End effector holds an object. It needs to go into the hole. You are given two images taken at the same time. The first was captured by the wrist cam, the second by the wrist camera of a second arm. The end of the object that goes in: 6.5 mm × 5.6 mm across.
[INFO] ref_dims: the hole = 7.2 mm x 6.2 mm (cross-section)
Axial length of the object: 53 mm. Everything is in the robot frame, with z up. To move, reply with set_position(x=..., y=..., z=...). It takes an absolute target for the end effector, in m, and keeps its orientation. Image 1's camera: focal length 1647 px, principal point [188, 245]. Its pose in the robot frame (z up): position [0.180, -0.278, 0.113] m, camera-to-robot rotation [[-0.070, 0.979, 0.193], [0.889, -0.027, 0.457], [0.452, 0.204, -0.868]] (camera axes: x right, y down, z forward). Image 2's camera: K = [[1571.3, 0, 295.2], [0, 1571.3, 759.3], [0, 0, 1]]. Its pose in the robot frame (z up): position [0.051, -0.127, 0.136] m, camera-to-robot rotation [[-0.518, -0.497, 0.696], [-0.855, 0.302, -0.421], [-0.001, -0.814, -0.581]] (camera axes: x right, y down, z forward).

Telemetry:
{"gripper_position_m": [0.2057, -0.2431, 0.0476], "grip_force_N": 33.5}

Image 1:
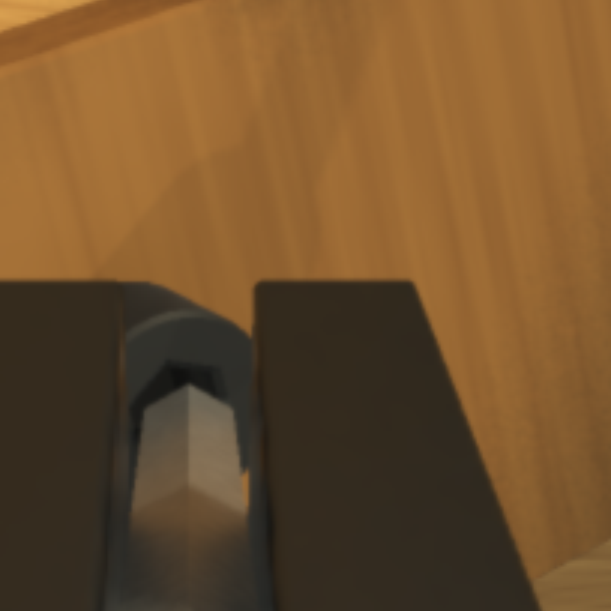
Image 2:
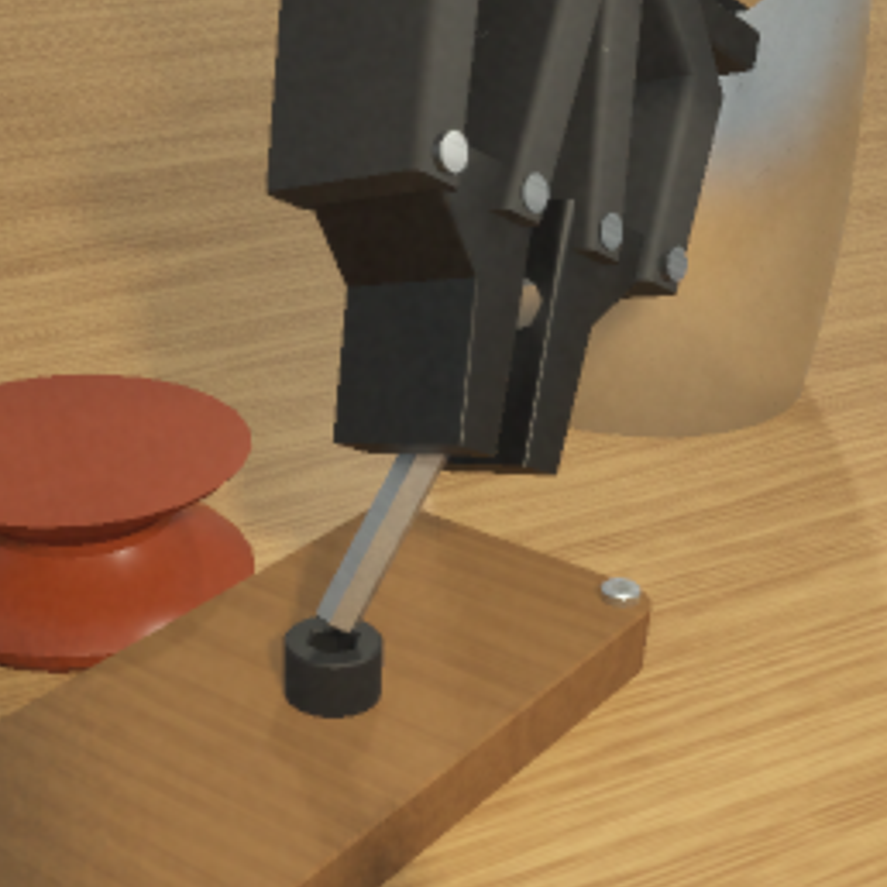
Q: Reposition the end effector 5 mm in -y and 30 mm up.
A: set_position(x=0.2057, y=-0.2481, z=0.0776)
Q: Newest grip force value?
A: 33.5 N
